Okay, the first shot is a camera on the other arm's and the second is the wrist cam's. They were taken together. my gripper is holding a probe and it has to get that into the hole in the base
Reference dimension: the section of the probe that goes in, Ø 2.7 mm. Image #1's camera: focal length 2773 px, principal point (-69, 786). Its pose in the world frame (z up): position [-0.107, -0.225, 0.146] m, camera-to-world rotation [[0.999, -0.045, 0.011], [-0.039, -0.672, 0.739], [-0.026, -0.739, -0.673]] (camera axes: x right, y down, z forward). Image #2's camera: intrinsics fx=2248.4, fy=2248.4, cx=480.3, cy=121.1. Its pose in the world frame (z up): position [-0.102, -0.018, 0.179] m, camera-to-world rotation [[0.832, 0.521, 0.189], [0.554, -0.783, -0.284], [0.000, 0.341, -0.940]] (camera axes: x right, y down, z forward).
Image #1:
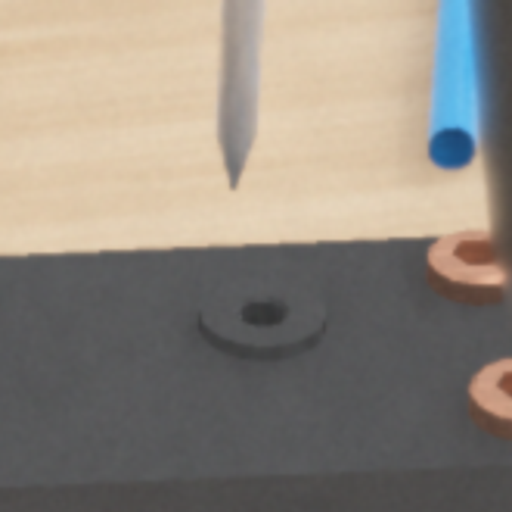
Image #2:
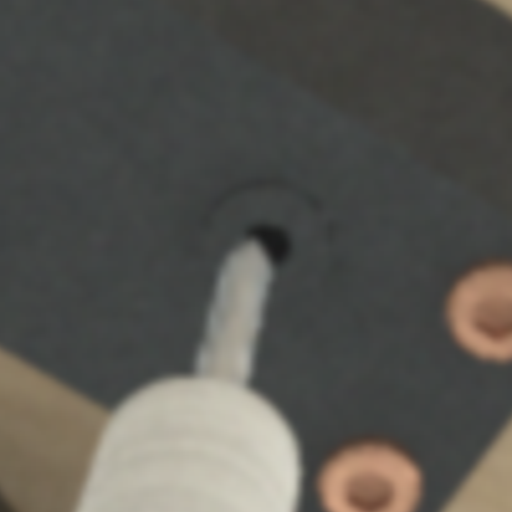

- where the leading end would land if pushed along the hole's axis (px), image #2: (264, 197)
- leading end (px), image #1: (233, 188)
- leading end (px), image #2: (253, 243)
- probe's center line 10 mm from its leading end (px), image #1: (241, 44)

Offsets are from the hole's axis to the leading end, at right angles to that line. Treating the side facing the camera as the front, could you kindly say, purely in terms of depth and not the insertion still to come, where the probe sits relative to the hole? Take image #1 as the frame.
Behind it

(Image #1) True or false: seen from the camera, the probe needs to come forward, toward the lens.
True
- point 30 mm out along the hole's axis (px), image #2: (215, 475)
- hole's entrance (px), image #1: (262, 310)
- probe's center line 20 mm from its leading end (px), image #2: (216, 394)
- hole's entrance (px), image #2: (267, 246)
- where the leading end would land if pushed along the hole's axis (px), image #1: (227, 289)

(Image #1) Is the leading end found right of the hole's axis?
no
